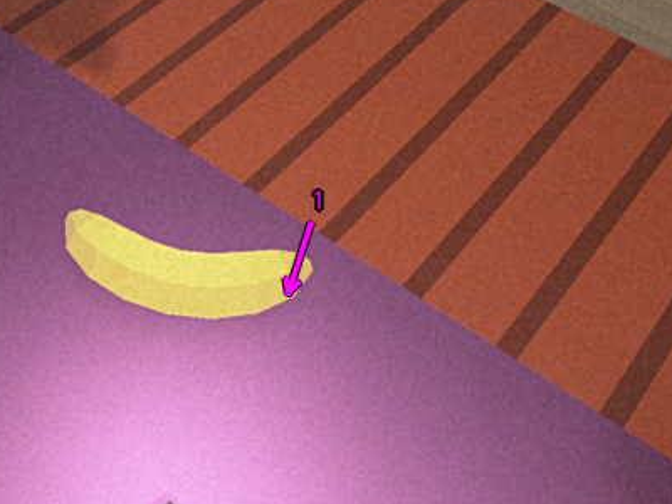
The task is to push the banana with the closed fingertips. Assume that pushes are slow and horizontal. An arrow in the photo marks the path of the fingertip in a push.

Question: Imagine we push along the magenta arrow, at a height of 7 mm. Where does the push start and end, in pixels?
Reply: From [310, 223] to [288, 293]

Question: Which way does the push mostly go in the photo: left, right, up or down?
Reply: down

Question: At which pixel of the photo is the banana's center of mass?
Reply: [177, 270]

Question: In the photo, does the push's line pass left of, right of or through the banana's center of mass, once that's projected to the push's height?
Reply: Right of it

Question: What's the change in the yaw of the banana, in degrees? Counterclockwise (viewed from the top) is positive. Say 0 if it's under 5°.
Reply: -19
